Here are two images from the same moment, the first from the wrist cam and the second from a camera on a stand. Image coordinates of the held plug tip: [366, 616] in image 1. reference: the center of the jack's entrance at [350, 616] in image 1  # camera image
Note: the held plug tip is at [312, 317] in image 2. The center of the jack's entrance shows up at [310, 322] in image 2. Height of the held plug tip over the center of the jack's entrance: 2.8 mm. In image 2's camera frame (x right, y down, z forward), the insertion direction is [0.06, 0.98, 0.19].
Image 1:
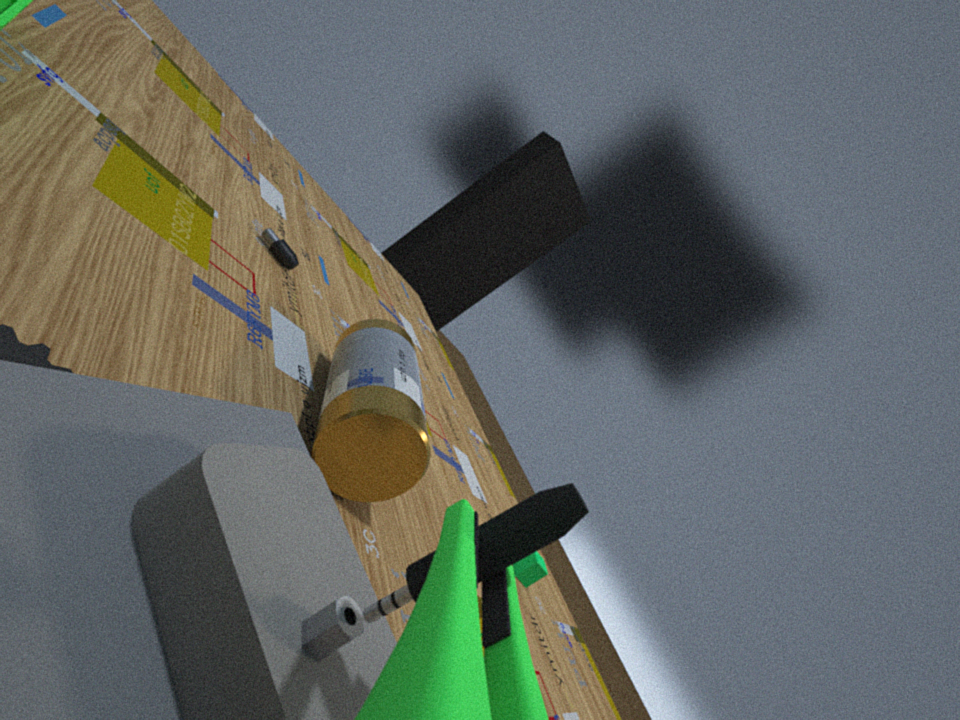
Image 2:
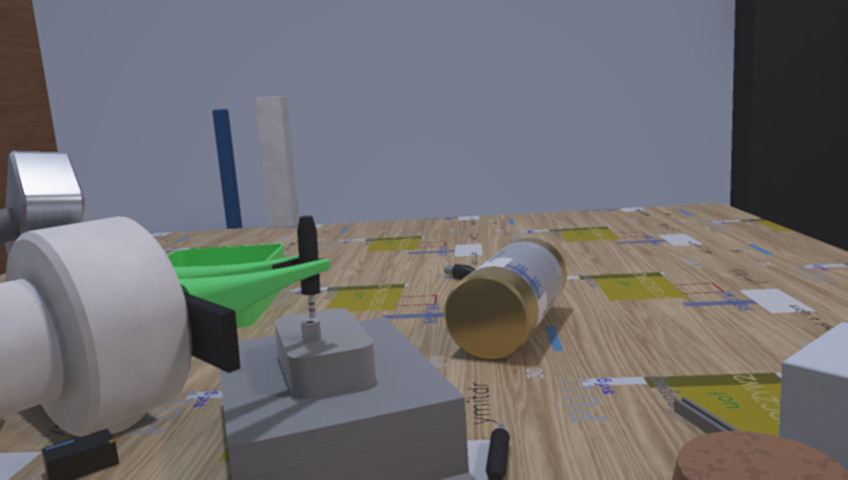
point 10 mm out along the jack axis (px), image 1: [385, 593]
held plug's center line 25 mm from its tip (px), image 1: [461, 563]
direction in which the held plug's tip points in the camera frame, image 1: [-0.85, 0.52, 0.11]
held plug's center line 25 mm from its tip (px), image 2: [309, 272]
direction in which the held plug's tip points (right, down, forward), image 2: [0.02, 0.97, 0.24]
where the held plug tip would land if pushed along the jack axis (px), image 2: [313, 322]
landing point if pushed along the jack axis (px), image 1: [356, 622]
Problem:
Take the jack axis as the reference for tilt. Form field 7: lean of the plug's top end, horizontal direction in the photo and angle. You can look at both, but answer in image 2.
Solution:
Right, 2°
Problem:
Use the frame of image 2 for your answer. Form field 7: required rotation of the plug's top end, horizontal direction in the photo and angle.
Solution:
Left, 2°
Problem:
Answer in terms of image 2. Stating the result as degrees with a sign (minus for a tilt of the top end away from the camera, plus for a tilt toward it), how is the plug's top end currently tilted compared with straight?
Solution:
+3°
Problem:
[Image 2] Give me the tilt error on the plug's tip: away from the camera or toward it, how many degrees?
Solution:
Away from the camera, 3°
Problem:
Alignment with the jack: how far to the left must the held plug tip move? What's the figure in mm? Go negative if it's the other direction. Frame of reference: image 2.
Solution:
1
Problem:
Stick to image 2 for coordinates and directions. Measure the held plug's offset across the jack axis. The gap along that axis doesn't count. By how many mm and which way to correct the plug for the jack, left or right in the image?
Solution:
1 mm left
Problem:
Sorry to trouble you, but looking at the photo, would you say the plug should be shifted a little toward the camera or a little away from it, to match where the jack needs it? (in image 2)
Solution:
away
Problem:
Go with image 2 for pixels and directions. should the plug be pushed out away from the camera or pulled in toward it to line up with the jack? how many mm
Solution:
pushed out away from the camera, 2 mm
